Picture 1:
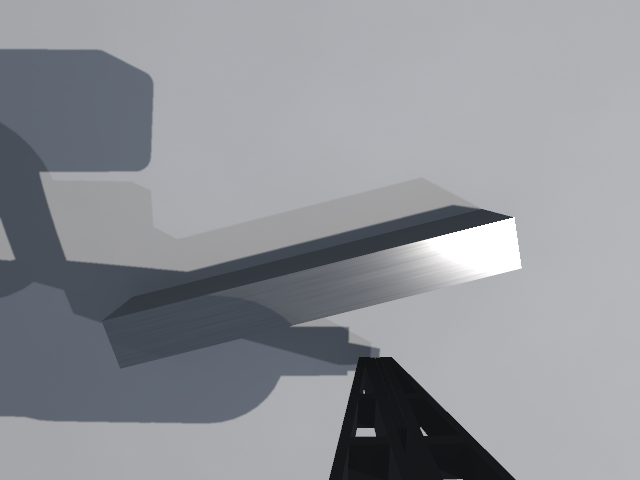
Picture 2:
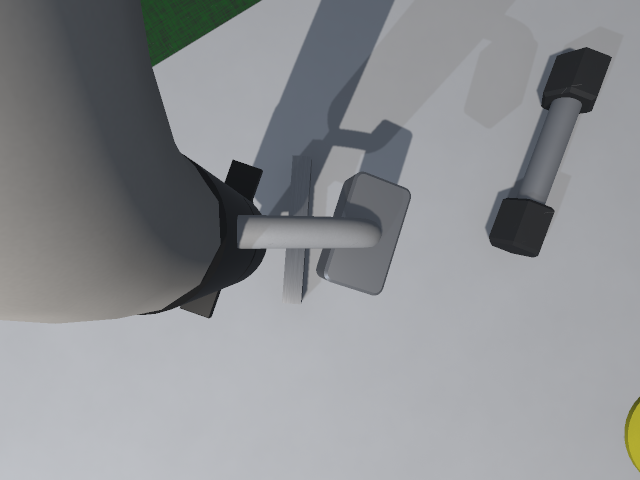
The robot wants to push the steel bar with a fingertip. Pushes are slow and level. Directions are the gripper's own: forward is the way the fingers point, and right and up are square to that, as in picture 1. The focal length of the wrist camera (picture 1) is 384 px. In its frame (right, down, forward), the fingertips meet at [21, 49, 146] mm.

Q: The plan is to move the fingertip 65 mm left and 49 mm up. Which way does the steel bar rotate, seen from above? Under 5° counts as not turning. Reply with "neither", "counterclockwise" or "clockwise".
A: clockwise

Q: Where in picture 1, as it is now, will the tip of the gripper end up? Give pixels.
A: [196, 239]

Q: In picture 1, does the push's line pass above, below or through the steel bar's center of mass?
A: Below it

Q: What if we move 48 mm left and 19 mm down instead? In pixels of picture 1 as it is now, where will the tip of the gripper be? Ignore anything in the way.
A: [248, 413]

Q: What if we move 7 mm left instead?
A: [356, 368]

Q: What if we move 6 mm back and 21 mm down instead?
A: [375, 428]
